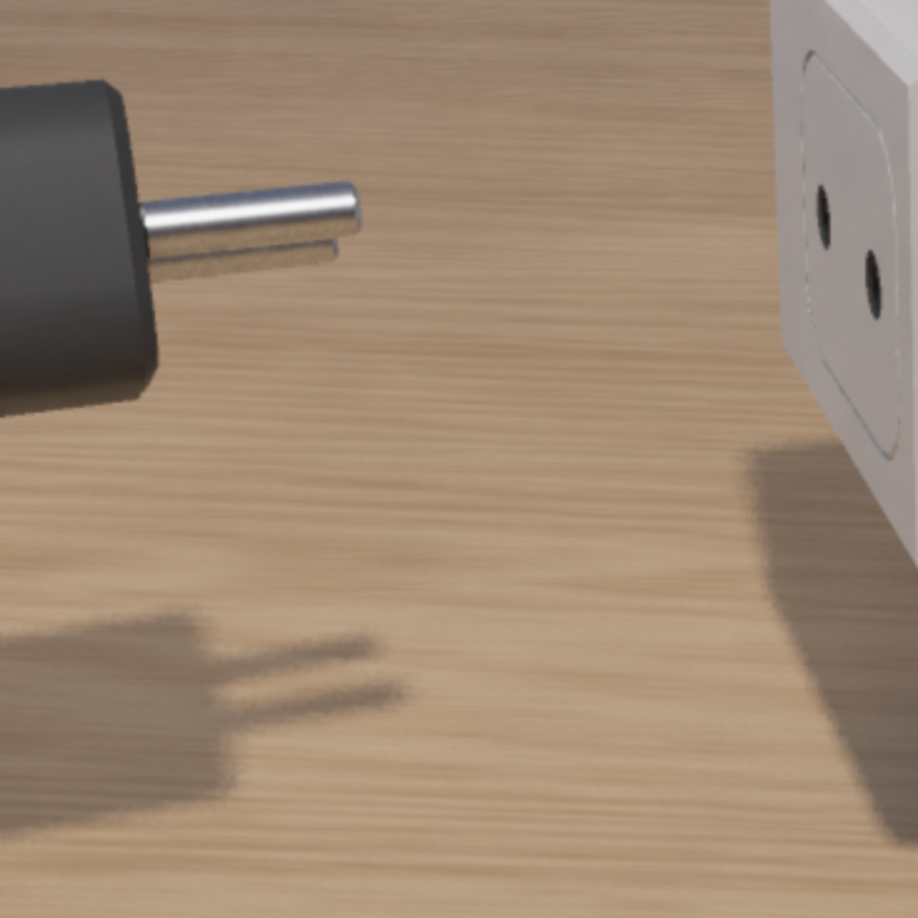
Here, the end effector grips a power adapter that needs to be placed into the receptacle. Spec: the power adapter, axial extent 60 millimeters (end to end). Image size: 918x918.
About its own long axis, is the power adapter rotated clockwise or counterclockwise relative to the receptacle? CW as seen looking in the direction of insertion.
Counterclockwise
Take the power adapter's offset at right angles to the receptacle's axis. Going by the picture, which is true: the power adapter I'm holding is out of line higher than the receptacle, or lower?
higher
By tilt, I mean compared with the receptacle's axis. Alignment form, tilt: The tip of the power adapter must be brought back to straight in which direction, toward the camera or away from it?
The tip must be brought back 4.3° toward the camera.
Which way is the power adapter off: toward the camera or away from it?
Away from the camera, 2.3 mm.
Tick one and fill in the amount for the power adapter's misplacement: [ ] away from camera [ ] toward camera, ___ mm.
Away from camera, 2.3 mm
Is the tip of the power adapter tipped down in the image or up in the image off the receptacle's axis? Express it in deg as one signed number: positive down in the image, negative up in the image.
-1.6
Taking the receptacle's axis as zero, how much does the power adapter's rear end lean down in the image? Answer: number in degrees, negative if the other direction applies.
1.6
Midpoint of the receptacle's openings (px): [847, 250]
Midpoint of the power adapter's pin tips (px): [346, 222]
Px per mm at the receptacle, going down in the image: 11.7
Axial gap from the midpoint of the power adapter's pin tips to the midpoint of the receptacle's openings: 40.4 mm
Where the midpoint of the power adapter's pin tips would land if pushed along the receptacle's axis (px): [835, 182]
